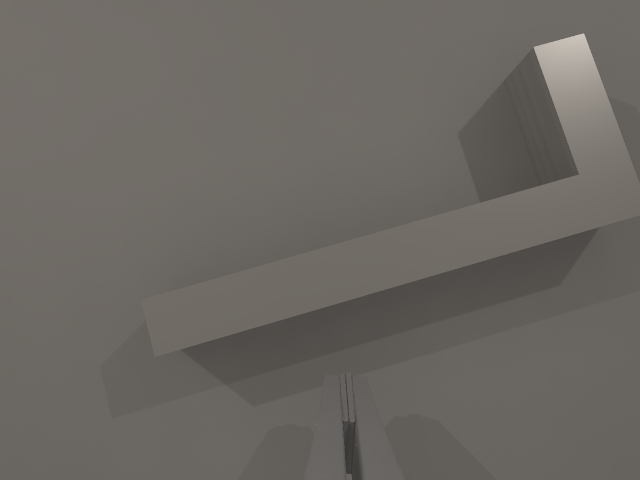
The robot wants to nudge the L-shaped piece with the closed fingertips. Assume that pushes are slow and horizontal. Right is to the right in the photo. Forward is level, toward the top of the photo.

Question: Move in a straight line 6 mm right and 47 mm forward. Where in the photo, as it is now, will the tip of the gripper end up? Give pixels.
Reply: (364, 234)

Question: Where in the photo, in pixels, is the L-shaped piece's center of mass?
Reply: (430, 227)

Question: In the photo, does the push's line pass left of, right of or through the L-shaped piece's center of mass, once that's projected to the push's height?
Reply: Left of it

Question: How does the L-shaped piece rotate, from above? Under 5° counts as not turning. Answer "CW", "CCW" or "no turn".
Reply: CW
